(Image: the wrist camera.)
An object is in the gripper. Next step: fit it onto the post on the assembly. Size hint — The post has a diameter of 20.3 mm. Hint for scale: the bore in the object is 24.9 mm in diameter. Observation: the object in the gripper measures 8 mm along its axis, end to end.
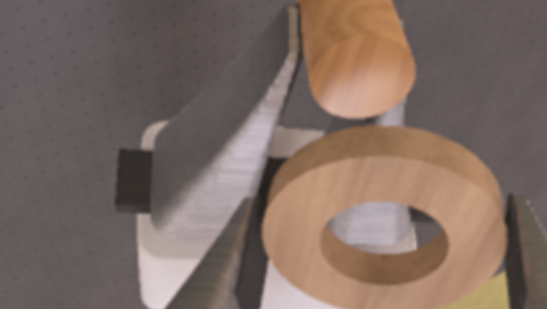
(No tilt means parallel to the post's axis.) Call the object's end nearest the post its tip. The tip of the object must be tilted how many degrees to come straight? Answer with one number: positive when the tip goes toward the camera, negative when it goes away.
+6°
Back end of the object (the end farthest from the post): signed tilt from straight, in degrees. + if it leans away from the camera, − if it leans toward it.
-6°
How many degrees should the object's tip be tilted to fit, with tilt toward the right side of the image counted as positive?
-12°
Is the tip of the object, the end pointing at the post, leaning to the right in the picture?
Yes
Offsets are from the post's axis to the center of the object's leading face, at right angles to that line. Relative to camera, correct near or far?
Near
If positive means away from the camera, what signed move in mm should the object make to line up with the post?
-23.0 mm
